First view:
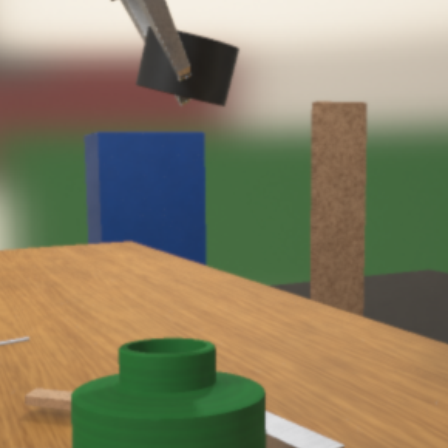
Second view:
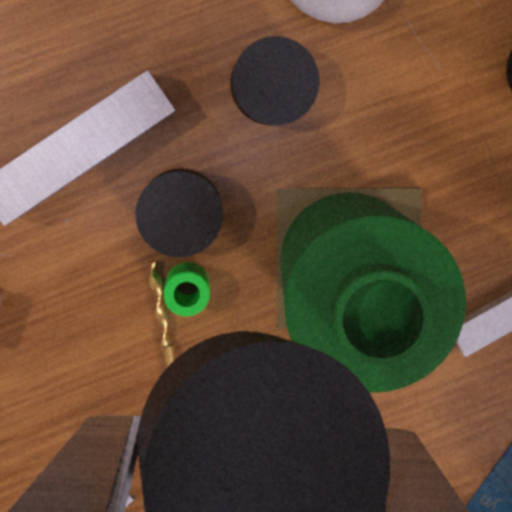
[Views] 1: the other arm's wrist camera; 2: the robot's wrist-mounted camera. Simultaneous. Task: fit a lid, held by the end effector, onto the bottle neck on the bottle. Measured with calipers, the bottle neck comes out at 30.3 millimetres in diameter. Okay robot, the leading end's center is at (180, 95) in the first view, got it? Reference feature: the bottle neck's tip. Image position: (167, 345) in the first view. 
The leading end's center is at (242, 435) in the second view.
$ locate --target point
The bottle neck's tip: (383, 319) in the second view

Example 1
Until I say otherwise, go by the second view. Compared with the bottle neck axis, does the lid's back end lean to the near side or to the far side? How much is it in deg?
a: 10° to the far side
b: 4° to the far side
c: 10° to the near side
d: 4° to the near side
c

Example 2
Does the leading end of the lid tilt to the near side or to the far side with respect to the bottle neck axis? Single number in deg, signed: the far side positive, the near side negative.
10

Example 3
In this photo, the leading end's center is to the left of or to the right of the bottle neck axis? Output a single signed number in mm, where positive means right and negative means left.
-35.7

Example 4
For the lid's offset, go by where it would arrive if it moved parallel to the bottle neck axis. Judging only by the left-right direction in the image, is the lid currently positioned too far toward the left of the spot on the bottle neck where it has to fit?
Yes

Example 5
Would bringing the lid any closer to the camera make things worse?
Yes

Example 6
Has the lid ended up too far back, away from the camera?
No

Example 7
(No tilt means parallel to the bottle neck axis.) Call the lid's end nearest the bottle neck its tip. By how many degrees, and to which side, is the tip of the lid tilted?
17° to the left

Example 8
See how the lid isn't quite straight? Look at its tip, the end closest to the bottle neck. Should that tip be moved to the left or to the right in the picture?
Right

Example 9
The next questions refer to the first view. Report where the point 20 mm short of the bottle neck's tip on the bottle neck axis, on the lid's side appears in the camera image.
(165, 281)

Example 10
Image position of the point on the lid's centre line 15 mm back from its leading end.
(190, 54)

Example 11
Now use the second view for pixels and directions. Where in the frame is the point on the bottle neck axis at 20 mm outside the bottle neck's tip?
(396, 342)

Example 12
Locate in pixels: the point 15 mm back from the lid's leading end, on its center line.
(262, 459)

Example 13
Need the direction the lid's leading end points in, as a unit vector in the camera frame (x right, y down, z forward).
[-0.25, 0.11, 0.96]

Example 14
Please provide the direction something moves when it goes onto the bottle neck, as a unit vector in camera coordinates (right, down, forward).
[-0.02, -0.14, 0.99]

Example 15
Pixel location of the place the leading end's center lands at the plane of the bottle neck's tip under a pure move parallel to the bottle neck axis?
(254, 295)

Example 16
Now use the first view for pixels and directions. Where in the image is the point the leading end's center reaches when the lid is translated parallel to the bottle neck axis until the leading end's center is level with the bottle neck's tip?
(185, 326)
